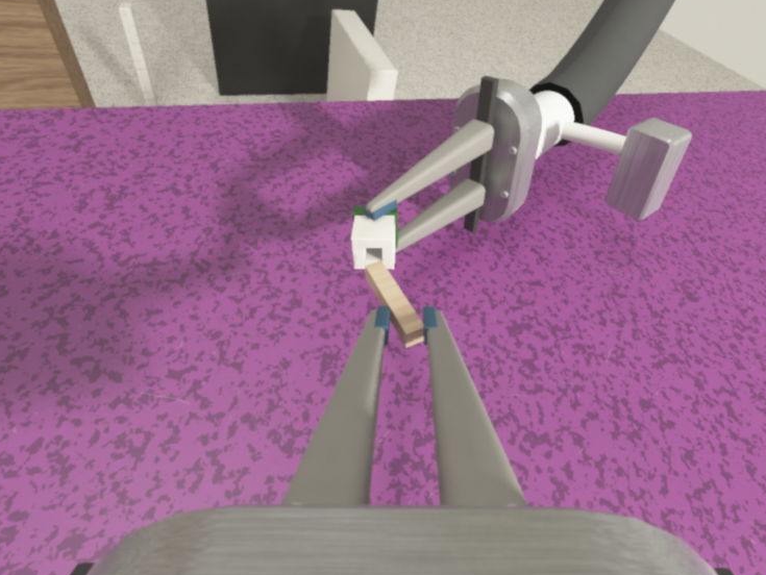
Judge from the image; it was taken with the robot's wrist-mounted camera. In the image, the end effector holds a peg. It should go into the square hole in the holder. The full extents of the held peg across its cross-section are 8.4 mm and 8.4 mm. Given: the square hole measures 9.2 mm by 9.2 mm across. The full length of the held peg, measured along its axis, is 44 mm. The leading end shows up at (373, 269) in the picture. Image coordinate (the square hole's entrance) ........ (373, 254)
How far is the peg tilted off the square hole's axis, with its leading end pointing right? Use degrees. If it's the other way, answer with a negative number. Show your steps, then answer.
Leading end at (373, 269)
30 mm back along its center line: (400, 313)
If it were straight, that would be at (368, 320)
The difference has a component of 31.6 px right
At about 2.37 px/mm, that's 31.6 / 2.37 = 13.3 mm
Its back end leans asin(13.3 / 30) = 26° that way, so its leading end points left
Answer: -26

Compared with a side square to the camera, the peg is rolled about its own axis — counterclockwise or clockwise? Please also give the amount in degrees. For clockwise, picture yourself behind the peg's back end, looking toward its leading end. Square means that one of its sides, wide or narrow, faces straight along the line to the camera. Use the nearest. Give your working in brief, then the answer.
Across its leading end, its midline runs from (365, 272) to (381, 267)
Square to the camera, that would run from (366, 274) to (381, 264)
So it's rolled about 21° clockwise
Answer: clockwise, 21 deg

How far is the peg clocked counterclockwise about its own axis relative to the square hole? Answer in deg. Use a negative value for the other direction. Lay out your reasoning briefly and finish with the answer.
Across its leading end, its midline runs from (365, 272) to (381, 267)
Matched to the square hole, that would run from (365, 272) to (381, 266)
So it's rolled about 1° clockwise
Answer: -1

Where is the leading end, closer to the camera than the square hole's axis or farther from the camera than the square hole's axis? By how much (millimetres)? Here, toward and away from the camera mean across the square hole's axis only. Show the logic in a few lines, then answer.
Leading end at (373, 269), square hole at (373, 254)
Gap along the axis ≈ 12.5 mm
Pushed straight in, it lands at (375, 251)
Its miss has a component of 3.2 px closer to the camera
Scale that way ≈ 1.45 px/mm
Offset = 3.2 / 1.45 = 2.2 mm
Answer: closer, 2.2 mm

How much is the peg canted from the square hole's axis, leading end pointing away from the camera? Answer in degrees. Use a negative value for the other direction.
5

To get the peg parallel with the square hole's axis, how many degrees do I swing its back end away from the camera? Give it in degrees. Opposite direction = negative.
5
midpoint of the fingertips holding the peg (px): (406, 314)
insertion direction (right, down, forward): [0.00, -0.61, 0.79]
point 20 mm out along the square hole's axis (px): (370, 284)
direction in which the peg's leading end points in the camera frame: [-0.45, -0.52, 0.73]
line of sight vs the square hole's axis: 43 deg
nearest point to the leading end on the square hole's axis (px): (371, 272)
